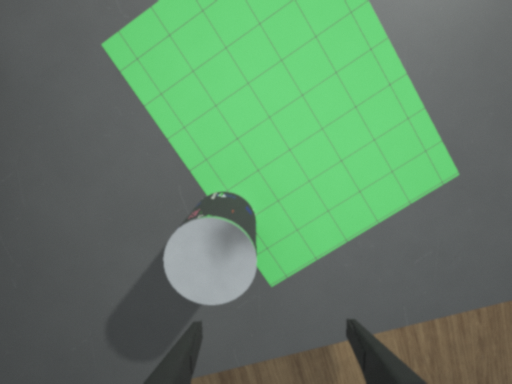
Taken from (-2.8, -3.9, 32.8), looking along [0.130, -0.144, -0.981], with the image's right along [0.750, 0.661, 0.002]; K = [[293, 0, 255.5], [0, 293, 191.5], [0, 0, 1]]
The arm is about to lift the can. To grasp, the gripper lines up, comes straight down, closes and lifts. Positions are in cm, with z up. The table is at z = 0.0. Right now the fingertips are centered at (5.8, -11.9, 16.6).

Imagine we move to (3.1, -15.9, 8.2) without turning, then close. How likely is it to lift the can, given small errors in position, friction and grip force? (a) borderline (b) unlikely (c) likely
a

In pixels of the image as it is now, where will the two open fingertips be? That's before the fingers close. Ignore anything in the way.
(167, 279) and (265, 278)

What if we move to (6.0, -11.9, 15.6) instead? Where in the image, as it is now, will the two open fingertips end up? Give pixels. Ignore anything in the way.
(207, 321) and (343, 319)

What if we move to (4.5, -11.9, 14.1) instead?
(194, 294) and (321, 292)

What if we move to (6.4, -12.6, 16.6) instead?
(203, 341) and (345, 339)

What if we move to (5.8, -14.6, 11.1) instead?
(193, 307) and (302, 305)

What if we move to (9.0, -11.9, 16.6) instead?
(241, 358) and (382, 356)

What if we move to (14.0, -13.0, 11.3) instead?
(280, 353) and (386, 352)

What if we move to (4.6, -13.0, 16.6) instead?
(175, 328) and (319, 326)

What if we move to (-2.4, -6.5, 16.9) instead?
(147, 177) and (310, 175)
